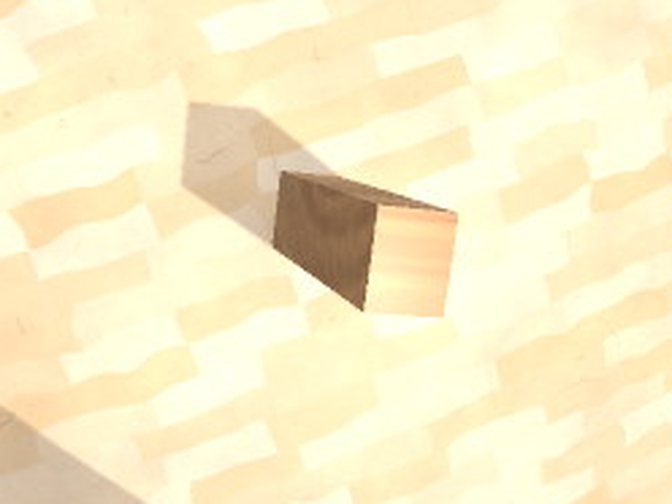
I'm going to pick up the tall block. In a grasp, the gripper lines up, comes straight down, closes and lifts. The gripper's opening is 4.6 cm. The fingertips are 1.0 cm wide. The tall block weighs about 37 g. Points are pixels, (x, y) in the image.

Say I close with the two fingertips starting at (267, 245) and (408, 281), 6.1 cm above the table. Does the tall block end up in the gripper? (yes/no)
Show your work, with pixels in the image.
Way in: clear.
The fingers overlap it by 3.6 cm from their tips.
Width at the pads: 2.4 cm
Once gripped, the pads press on it head-on.
Weight: about 37 g
Center of mass: (350, 233), 1.0 cm horizontally from the middle of where it's gripped
The pads can hold that.
Answer: yes
